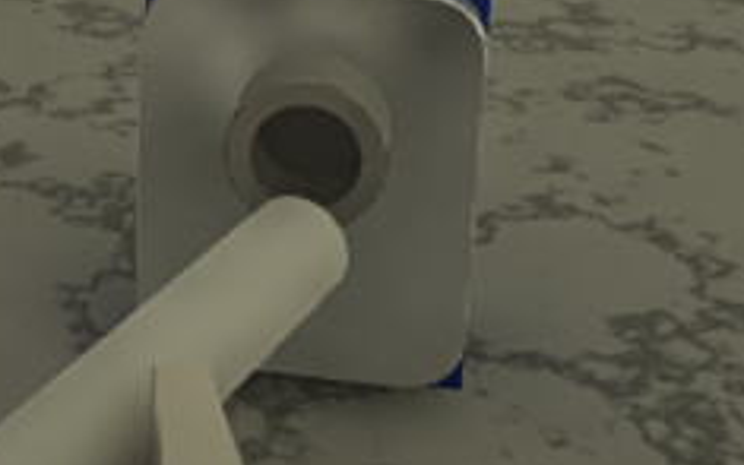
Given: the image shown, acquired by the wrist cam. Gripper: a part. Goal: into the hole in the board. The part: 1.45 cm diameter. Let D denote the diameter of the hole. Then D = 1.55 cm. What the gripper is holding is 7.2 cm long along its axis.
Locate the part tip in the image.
[298, 245]
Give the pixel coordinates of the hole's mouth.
[305, 157]
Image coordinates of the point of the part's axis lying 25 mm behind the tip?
[210, 326]
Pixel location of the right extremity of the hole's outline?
[361, 169]
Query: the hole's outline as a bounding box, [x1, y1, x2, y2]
[249, 105, 361, 209]
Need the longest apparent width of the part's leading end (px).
108 px
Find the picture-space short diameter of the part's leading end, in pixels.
84 px
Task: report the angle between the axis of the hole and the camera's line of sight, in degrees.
22 degrees
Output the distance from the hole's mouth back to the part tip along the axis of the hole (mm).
4.2 mm
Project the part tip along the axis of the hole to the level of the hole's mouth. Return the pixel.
[300, 232]
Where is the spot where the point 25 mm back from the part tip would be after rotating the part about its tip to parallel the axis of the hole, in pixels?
[282, 335]
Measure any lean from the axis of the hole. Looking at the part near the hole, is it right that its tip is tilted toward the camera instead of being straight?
Yes
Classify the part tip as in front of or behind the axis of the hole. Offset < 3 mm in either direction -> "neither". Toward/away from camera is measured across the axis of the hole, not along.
behind
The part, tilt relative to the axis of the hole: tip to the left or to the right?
right
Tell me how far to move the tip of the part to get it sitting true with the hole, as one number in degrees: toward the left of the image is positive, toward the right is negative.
20°
